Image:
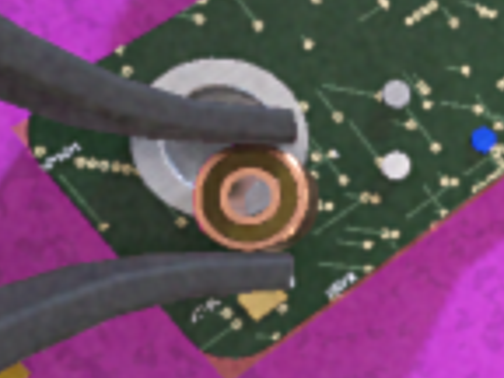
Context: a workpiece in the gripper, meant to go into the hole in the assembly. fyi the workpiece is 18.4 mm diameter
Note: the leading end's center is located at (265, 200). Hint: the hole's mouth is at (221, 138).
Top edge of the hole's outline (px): (222, 85)
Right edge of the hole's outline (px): (279, 140)
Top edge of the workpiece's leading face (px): (266, 149)
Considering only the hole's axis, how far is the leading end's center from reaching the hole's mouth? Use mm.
Unclear when looking along the axis: probably 0 to 14 mm. A look from the side would settle it.
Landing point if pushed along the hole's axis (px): (266, 202)
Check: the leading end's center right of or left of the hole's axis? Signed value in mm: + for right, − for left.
7.6
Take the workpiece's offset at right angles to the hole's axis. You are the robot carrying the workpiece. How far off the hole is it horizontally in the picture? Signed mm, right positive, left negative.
+7.6 mm
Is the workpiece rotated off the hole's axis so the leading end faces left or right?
Right
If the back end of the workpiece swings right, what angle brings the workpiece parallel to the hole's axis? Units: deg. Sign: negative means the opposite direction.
14
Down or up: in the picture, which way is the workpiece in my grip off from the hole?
down
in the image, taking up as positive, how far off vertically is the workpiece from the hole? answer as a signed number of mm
-11.3 mm
